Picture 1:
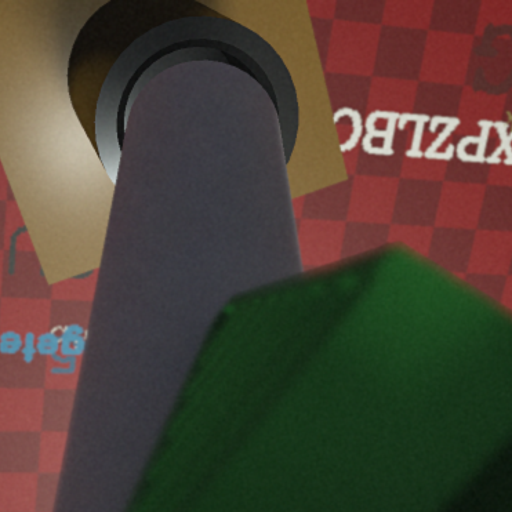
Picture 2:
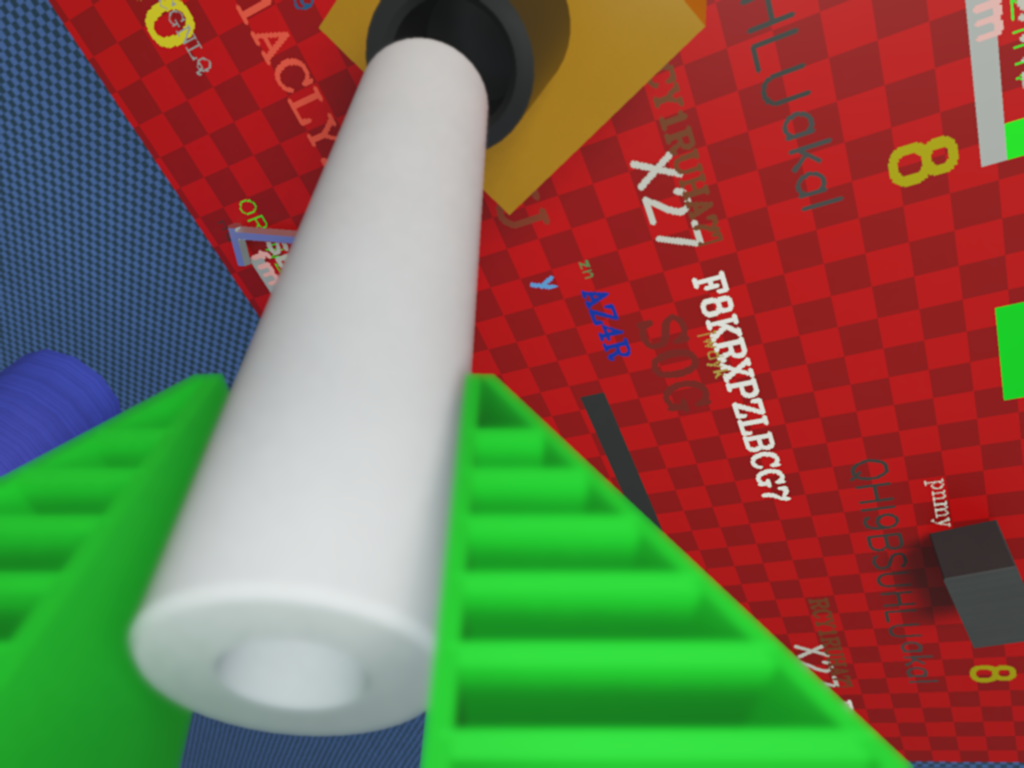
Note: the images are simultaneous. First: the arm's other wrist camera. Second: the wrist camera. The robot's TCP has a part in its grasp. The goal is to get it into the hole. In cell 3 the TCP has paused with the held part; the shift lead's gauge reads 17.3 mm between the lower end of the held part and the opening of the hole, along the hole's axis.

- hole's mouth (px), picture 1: [198, 124]
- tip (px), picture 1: [203, 136]
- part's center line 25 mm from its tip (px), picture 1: [202, 196]
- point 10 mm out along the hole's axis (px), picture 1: [211, 136]
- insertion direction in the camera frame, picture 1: [-0.22, -0.39, 0.89]
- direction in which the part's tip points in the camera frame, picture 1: [0.00, -0.51, 0.86]
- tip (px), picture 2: [423, 106]
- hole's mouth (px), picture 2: [448, 67]
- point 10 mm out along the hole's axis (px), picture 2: [434, 78]
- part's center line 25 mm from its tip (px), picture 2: [410, 163]
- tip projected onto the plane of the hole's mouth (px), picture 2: [449, 84]
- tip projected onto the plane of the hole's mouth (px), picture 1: [182, 114]
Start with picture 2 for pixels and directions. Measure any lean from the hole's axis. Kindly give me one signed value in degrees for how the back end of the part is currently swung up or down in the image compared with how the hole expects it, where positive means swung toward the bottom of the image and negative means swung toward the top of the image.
+6.9°
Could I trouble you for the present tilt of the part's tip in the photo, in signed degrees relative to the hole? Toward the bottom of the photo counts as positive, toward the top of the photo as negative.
-6.9°
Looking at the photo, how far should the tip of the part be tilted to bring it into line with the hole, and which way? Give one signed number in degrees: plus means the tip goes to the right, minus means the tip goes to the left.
12.8°
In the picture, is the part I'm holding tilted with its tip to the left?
Yes
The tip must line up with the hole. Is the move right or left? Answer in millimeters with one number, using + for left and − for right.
0.0
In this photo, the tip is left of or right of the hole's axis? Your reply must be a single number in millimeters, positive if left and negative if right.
0.0
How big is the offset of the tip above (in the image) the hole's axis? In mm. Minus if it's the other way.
-3.5
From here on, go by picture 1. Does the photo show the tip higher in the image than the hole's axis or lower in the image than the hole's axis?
higher
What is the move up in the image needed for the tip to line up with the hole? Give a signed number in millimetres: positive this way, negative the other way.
-1.8
